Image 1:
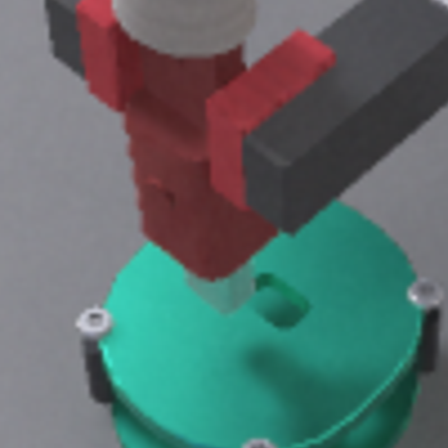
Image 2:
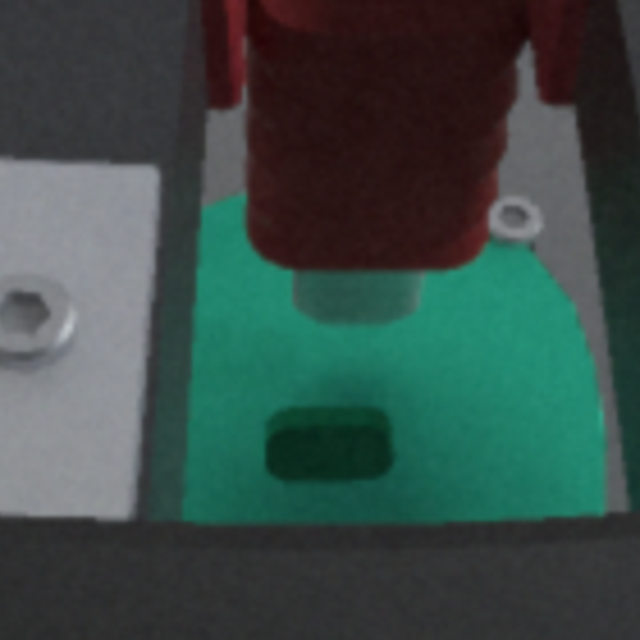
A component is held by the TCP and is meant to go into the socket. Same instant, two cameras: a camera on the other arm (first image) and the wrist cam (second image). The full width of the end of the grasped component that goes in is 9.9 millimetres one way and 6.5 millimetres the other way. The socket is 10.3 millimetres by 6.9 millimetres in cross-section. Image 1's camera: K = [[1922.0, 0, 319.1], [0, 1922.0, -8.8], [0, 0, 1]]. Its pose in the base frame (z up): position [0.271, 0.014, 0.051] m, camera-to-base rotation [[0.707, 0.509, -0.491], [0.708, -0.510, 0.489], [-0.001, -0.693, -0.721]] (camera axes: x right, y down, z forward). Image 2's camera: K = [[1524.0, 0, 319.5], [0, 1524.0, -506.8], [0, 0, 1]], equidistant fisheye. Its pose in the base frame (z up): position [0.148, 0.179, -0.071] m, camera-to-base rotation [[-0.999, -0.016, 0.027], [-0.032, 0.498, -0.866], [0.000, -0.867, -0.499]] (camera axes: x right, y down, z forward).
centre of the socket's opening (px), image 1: x=275, y=301
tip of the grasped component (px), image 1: x=221, y=296
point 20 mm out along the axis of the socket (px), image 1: x=272, y=219
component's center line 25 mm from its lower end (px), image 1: x=207, y=187
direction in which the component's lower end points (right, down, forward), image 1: [0.04, 0.70, 0.71]
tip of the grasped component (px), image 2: x=354, y=302
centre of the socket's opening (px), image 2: x=328, y=443
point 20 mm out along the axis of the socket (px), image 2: x=330, y=329
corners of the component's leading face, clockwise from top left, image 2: x=310, y=278, x=396, y=278, x=398, y=326, x=310, y=325
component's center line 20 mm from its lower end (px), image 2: x=368, y=157
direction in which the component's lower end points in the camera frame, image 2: [-0.03, 0.88, 0.48]
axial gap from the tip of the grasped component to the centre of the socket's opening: 8.5 mm
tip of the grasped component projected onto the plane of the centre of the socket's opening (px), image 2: x=352, y=350
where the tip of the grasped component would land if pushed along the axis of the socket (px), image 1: x=224, y=329

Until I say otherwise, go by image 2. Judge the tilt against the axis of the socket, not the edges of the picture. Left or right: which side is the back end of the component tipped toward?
Right

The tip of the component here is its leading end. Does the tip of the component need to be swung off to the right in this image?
Yes.

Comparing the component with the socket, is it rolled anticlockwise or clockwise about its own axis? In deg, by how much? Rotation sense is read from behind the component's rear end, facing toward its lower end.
1° clockwise

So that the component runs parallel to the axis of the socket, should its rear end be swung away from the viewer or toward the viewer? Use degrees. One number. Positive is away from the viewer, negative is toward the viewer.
-1

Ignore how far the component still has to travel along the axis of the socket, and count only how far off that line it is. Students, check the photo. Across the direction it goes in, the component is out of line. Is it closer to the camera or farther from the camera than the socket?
Farther

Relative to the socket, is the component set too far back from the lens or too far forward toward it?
Too far back from the lens, 8.9 mm.

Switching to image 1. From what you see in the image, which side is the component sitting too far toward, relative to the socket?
The left
